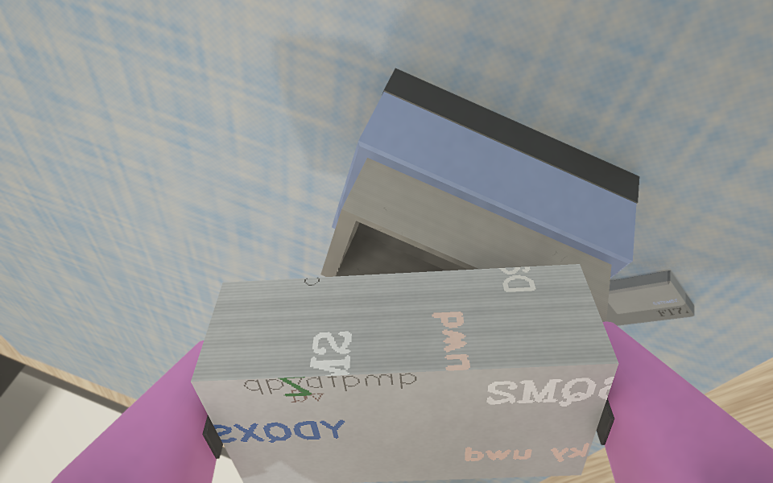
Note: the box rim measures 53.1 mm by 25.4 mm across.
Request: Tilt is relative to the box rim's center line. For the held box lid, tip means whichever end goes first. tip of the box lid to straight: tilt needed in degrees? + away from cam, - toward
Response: -14°
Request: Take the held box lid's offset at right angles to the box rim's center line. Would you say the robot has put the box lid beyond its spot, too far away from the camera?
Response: No
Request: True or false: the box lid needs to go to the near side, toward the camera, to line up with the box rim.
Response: False
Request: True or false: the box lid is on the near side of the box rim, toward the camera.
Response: True
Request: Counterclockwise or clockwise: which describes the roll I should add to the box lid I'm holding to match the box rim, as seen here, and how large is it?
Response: Clockwise, 21°.
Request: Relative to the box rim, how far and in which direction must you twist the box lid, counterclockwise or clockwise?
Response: Twist it 21° clockwise.
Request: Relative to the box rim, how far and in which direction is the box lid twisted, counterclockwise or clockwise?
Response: It's twisted 21° counterclockwise.
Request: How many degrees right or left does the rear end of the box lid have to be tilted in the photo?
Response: 16° left.
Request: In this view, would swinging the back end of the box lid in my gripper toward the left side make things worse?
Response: No
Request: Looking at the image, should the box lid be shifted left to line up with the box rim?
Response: No
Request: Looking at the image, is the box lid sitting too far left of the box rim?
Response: Yes
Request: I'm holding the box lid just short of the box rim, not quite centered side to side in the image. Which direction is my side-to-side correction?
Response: Rightward.
